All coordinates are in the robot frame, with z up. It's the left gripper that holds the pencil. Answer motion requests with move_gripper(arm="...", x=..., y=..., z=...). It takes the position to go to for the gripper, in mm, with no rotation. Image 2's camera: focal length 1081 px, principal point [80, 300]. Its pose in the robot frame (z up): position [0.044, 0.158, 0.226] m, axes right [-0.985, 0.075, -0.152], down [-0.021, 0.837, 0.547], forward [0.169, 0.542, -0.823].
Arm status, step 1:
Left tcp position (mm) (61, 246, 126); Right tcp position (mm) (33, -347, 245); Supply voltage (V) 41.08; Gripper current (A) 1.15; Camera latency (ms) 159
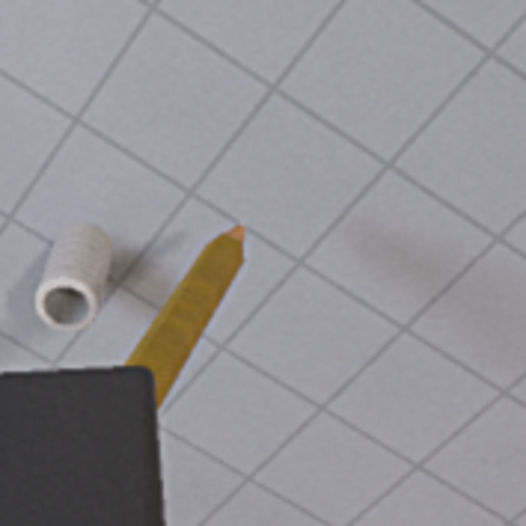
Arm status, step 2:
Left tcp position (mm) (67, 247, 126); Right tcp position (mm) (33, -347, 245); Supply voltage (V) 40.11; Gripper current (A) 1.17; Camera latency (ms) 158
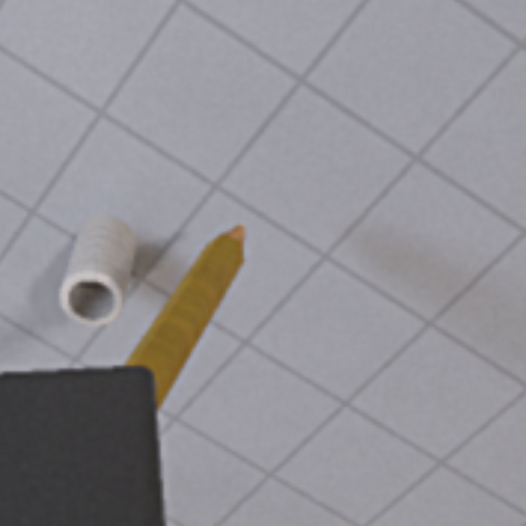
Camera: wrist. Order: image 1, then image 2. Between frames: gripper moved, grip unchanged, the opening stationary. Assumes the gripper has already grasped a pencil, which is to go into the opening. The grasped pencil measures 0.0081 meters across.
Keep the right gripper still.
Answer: move_gripper(arm="right", x=33, y=-347, z=245)
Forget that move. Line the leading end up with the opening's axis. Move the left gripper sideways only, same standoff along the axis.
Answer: move_gripper(arm="left", x=101, y=267, z=126)
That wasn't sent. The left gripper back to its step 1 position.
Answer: move_gripper(arm="left", x=61, y=246, z=126)
